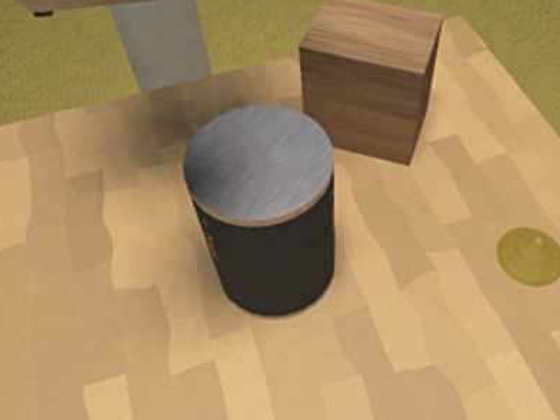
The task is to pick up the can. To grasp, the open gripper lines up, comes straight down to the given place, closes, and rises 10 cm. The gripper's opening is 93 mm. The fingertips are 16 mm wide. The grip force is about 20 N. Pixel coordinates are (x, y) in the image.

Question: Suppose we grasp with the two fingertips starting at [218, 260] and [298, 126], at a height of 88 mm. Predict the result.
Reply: It's held firmly, and lifts cleanly.
